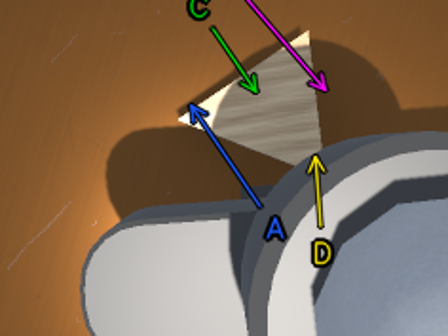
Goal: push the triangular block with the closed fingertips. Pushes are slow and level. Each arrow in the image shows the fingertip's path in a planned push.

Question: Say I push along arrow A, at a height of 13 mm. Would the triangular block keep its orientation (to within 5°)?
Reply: No.
